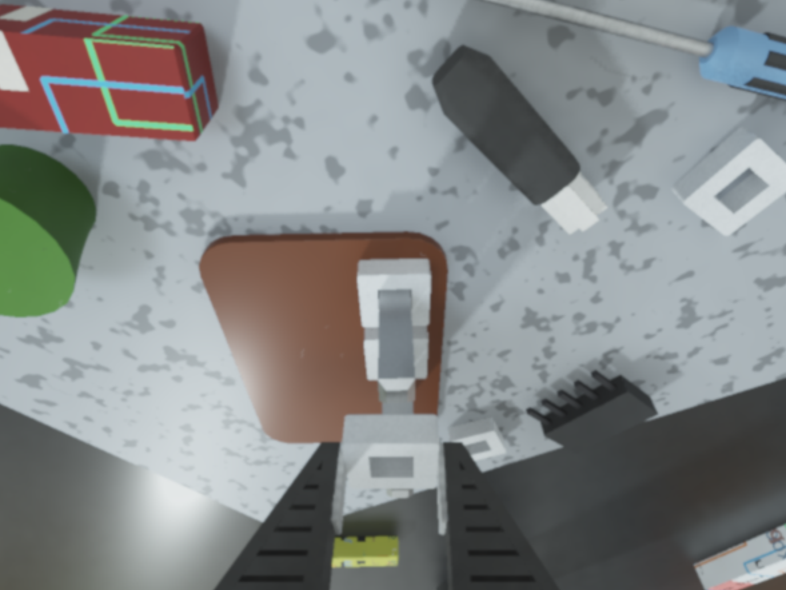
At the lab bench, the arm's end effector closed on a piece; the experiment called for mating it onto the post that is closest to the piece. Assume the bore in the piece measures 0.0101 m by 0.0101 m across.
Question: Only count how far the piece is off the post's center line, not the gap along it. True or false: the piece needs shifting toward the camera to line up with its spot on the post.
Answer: True
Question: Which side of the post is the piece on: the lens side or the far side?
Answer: the far side
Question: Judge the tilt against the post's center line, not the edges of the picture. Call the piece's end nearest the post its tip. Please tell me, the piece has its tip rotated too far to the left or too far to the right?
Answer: Too far to the right.
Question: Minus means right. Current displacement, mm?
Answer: 1 mm
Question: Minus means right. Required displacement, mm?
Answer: -1 mm
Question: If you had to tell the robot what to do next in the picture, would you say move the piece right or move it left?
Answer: I'd say move it right.
